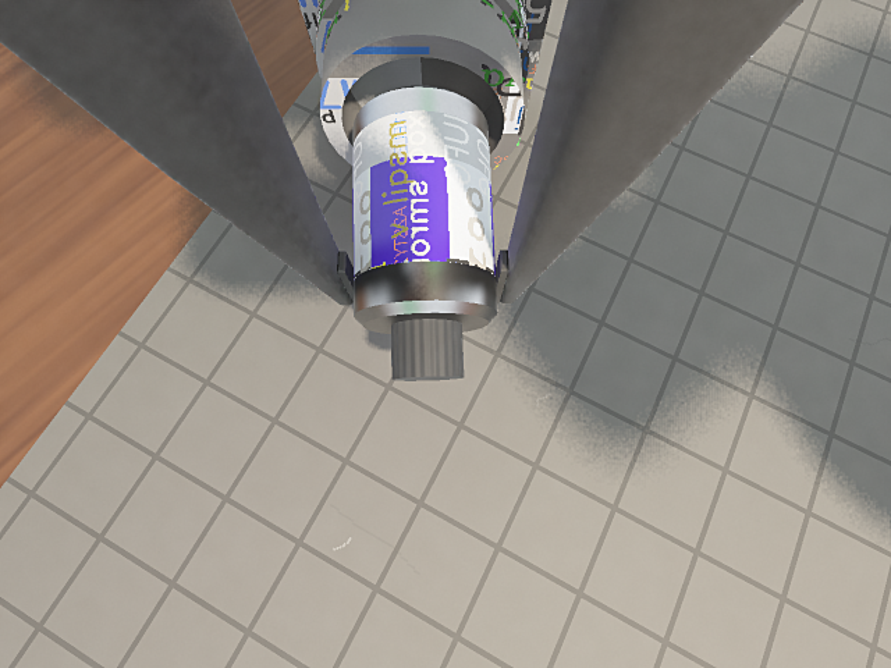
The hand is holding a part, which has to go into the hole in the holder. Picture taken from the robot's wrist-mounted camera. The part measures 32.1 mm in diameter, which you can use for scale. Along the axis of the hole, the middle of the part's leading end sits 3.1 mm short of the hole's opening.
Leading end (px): (421, 127)
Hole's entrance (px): (423, 128)
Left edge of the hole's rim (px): (342, 126)
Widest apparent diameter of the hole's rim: 163 px
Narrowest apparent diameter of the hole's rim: 121 px
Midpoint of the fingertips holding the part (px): (427, 295)
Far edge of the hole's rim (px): (423, 178)
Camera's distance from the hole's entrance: 12.2 cm
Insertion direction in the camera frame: [-0.01, -0.97, 0.26]
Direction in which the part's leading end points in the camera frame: [-0.03, -0.99, 0.14]
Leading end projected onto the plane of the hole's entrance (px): (421, 117)
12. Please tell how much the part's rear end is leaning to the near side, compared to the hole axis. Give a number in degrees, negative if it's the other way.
-7
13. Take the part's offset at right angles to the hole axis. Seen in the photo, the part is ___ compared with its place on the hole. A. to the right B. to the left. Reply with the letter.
B
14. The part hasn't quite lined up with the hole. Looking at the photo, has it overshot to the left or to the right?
It has overshot to the left.
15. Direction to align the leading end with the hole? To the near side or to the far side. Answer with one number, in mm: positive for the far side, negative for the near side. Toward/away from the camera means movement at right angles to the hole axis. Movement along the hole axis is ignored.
4
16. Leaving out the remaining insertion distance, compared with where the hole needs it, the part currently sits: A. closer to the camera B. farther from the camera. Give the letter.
A
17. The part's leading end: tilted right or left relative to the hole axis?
Left
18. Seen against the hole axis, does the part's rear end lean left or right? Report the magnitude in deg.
2° right
